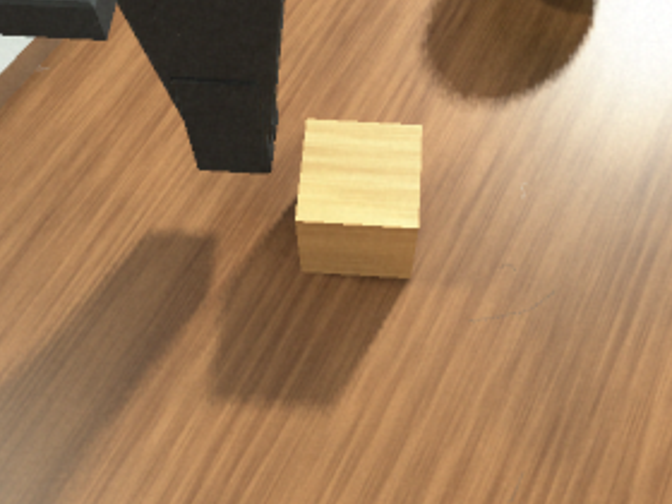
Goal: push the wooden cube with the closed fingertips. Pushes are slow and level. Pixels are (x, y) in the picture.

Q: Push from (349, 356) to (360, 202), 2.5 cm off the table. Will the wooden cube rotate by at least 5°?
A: No.
